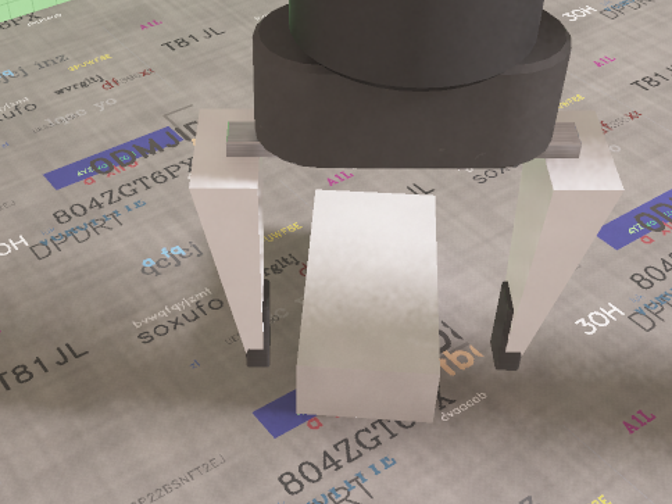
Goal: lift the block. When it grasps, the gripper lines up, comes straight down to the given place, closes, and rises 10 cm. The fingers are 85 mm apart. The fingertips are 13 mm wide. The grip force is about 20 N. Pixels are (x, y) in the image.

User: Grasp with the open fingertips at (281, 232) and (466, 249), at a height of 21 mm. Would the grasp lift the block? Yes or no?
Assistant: Yes
